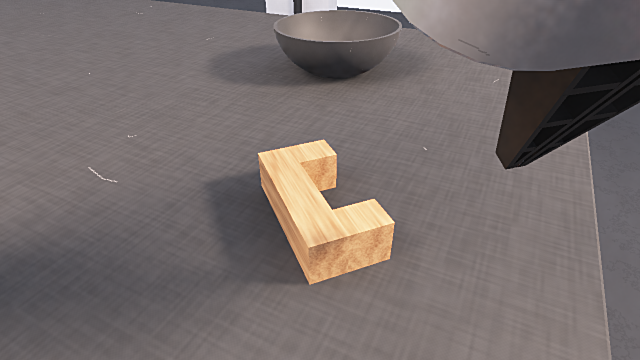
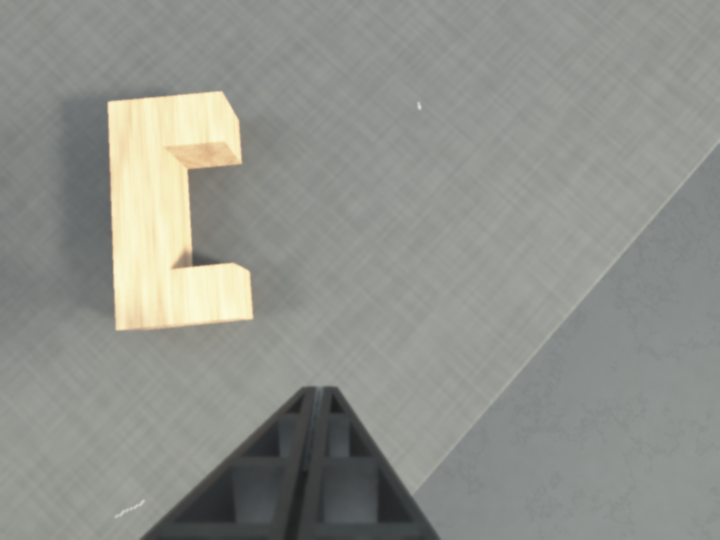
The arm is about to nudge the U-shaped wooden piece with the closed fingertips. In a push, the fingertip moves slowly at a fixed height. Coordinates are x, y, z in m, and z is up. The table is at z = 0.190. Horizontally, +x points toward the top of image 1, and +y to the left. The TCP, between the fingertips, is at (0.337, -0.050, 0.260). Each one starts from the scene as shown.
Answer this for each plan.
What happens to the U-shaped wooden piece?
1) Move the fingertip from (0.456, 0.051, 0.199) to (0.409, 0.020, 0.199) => It slides, and turns clockwise by about 20° (seen from above).
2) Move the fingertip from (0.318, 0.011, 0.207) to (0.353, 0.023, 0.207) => It slides along with almost no turn.
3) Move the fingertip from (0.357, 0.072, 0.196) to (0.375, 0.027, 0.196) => It slides, and turns counterclockwise by about 30° (seen from above).
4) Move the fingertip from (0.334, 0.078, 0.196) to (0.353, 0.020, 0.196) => It slides, and turns counterclockwise by about 25° (seen from above).
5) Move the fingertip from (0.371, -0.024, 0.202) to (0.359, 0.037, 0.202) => It slides, and turns clockwise by about 45° (seen from above).
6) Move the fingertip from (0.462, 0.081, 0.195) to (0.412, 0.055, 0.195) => It slides along with almost no turn.
